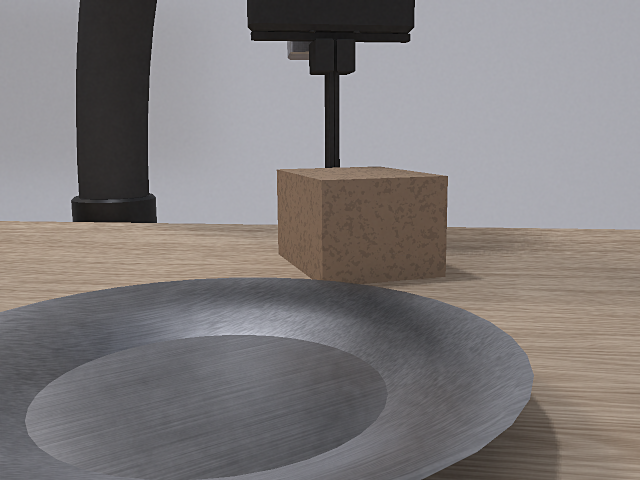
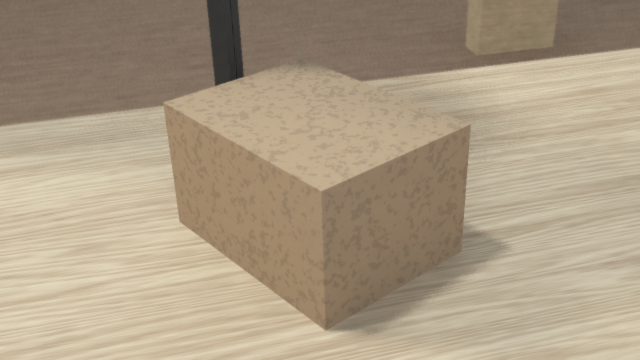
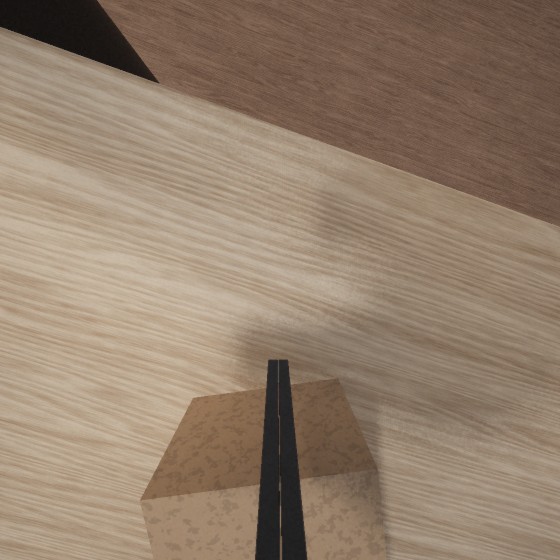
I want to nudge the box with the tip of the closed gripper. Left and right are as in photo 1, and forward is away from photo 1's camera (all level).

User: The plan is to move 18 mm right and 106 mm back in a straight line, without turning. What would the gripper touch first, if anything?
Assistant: The box
